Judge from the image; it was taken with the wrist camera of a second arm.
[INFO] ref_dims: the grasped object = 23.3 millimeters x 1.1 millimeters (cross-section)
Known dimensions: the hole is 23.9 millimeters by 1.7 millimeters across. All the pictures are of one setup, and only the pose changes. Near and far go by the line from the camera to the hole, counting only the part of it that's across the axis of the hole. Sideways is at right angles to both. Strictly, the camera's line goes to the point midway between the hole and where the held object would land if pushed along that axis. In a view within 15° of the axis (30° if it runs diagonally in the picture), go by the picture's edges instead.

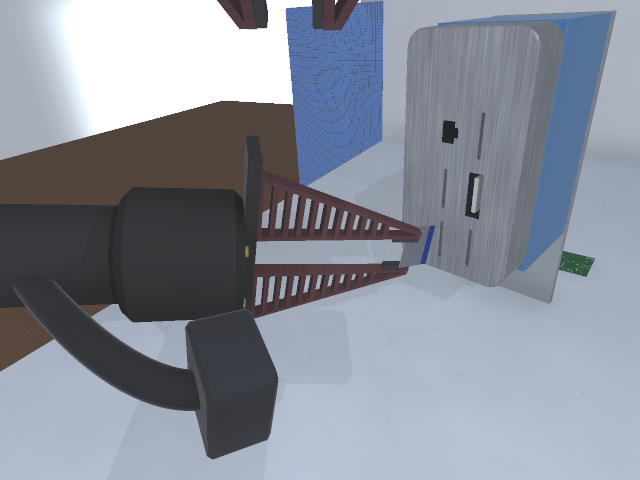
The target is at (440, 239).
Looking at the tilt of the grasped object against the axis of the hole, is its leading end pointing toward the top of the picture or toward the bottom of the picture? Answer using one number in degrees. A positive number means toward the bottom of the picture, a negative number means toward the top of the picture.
13.2
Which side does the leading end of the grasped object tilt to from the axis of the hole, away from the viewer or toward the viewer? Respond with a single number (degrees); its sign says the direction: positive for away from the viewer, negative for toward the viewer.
14.7

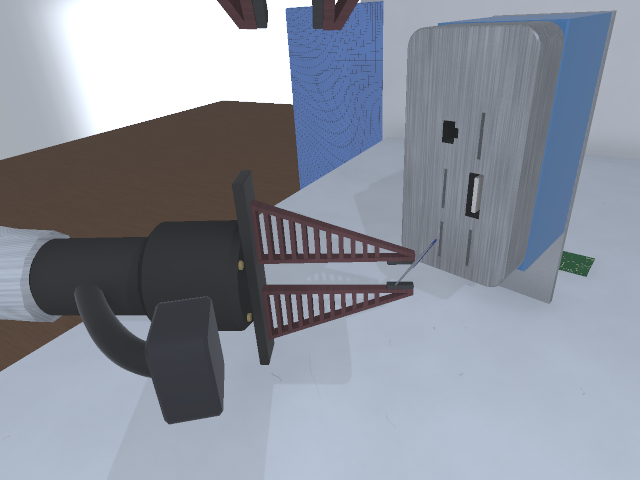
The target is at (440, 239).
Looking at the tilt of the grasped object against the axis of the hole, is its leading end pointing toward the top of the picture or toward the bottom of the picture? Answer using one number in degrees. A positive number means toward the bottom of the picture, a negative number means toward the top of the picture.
-6.3
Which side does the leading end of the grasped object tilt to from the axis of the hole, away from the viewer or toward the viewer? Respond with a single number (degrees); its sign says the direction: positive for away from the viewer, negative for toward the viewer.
6.1

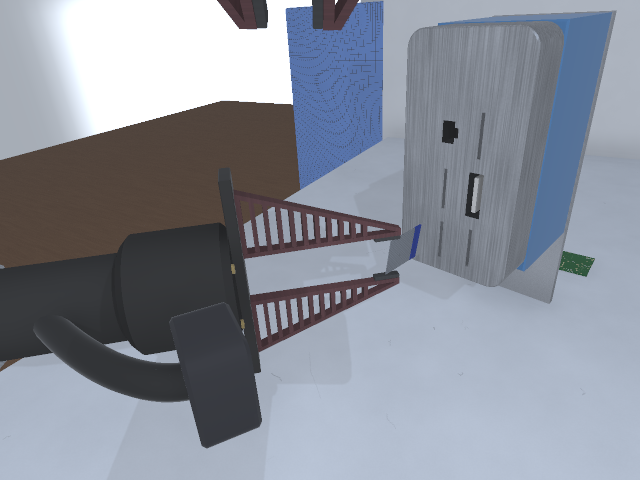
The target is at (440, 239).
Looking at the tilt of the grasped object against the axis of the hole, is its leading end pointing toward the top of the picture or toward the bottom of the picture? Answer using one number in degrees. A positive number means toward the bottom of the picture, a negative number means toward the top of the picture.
1.5
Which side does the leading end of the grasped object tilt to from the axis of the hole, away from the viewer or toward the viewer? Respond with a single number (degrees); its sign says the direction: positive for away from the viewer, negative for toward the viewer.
-1.4

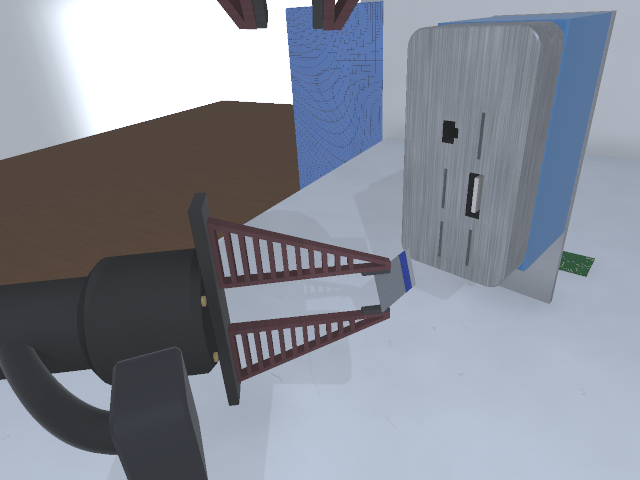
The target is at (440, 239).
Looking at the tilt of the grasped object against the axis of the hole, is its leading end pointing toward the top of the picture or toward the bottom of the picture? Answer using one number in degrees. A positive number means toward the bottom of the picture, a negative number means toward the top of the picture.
-2.7

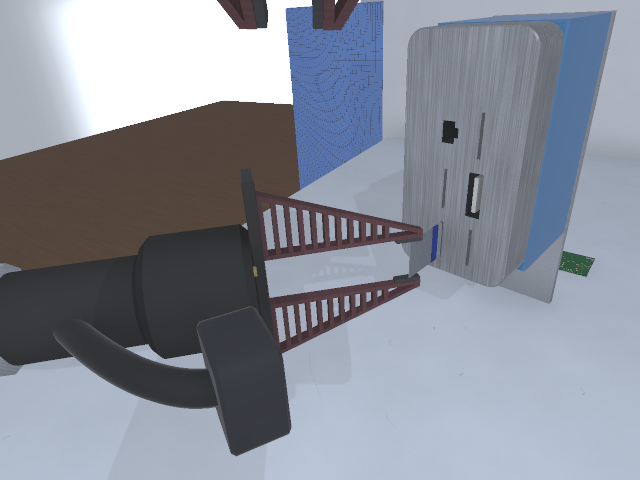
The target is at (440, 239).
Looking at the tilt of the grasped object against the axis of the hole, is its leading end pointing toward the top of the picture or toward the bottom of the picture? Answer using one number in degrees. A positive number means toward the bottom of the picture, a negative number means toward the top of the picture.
0.0
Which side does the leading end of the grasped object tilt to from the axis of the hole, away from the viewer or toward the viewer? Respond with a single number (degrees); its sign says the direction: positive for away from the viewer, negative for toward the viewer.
0.0

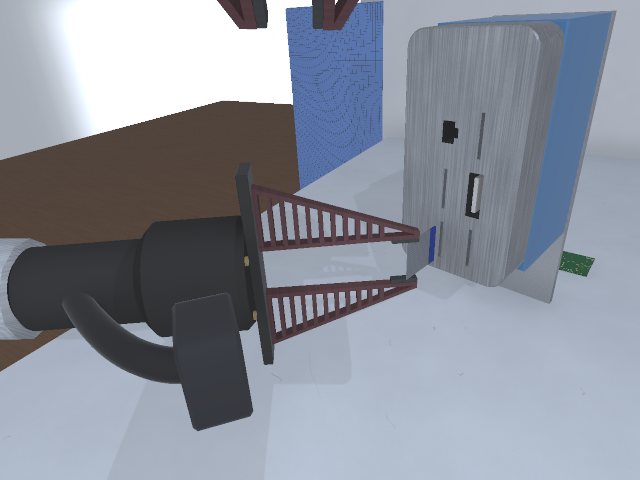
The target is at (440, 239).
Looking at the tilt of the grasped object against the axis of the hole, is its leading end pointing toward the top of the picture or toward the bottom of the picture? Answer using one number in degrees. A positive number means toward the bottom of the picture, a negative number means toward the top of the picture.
-0.1
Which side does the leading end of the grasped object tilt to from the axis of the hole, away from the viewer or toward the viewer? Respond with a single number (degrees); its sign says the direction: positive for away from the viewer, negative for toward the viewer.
0.0

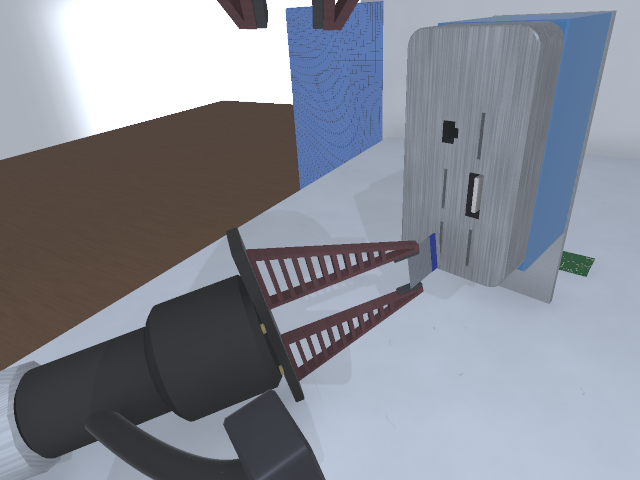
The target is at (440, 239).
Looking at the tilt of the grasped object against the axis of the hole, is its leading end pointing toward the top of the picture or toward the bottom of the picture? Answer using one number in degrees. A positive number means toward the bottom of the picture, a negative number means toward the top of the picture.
-1.7
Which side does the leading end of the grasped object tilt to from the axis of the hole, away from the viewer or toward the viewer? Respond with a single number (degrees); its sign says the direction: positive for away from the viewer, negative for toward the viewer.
-1.0

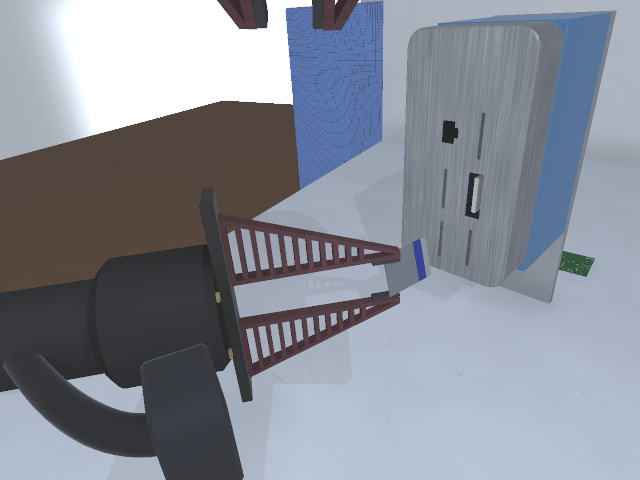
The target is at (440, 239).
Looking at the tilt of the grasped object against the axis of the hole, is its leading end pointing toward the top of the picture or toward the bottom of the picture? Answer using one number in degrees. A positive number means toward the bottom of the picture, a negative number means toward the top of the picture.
5.7
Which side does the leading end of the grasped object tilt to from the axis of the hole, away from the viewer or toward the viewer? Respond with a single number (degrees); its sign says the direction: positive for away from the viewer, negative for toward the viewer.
-6.6
